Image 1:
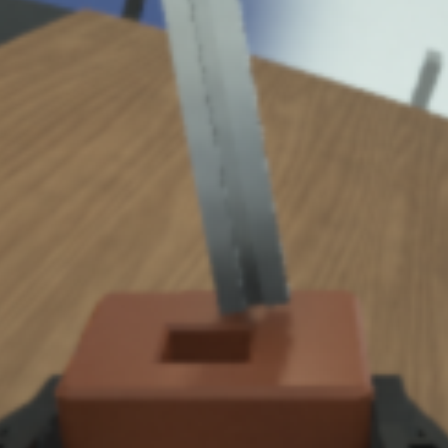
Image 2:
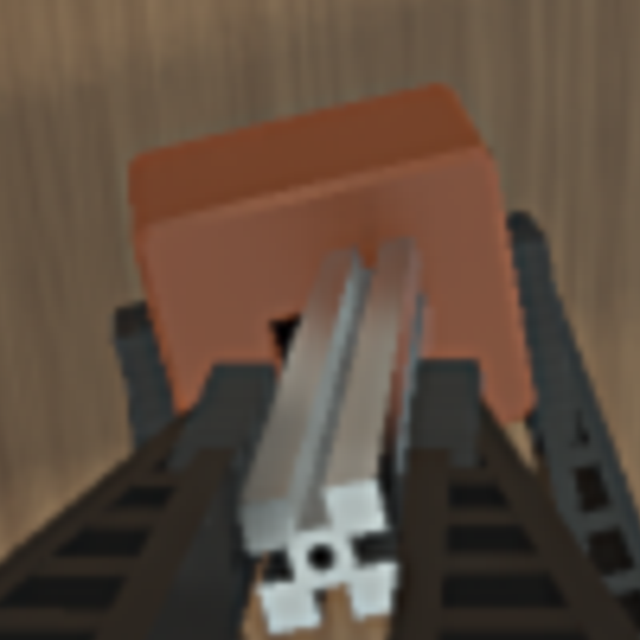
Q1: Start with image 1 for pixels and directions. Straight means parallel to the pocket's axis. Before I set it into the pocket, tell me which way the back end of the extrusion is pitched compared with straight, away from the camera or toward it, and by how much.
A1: Away from the camera by 14°

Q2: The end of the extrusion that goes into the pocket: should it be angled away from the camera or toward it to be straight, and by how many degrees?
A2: Away from the camera, 14°

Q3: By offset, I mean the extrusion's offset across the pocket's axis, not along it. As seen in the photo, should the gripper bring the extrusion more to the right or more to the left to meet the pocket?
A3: It should bring it more to the left.

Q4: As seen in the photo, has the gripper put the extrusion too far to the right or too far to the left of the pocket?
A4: It has put it too far to the right.

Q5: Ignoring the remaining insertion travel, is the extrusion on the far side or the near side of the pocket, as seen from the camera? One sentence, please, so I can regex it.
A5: It is on the far side.

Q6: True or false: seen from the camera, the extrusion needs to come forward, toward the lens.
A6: True

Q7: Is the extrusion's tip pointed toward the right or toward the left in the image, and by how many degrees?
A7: Toward the right, 9°
